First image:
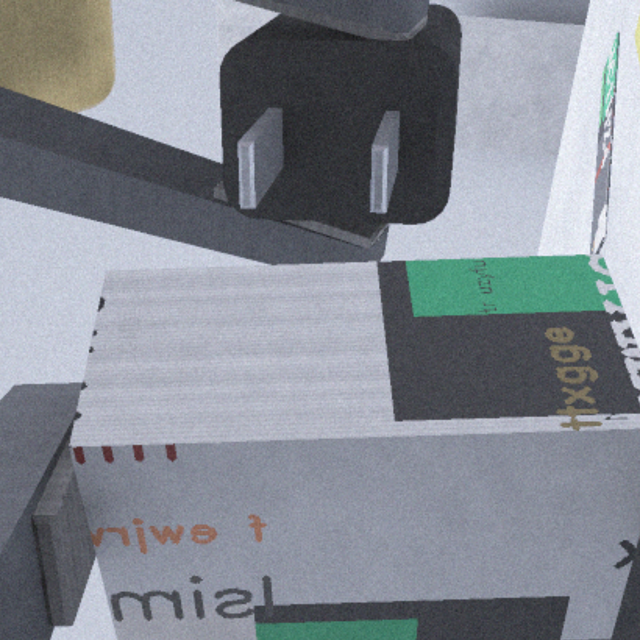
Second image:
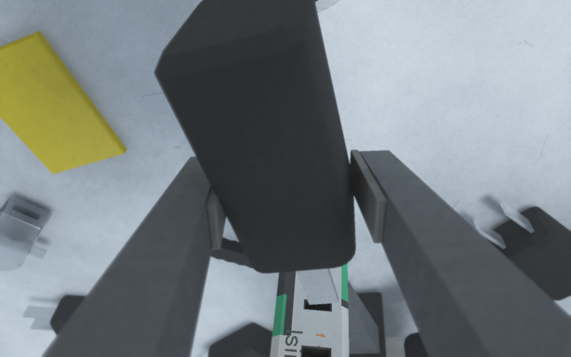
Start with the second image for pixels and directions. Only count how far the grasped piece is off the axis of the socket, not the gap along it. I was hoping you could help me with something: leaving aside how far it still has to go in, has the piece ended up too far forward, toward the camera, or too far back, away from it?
back
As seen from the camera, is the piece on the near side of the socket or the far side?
far
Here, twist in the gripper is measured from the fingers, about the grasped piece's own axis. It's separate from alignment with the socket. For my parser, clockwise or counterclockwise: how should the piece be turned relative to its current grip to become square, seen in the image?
counterclockwise
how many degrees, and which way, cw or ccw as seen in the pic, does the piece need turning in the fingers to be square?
8.3° ccw
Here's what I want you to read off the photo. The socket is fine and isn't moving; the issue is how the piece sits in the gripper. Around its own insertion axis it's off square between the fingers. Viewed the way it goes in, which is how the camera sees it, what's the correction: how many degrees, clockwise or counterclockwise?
8.3 degrees counterclockwise
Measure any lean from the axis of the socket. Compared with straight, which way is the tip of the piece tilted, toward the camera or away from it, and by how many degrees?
Toward the camera, 7.1°
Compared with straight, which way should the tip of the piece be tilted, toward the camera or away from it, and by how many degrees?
Away from the camera, 7.1°
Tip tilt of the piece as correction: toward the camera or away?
As correction, the tip should be tilted 7.1° away from the camera.
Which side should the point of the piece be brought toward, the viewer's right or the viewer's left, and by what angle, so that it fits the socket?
The viewer's left, 16.2°
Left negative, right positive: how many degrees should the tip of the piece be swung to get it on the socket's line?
-16.2°
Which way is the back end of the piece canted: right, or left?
It's canted left.
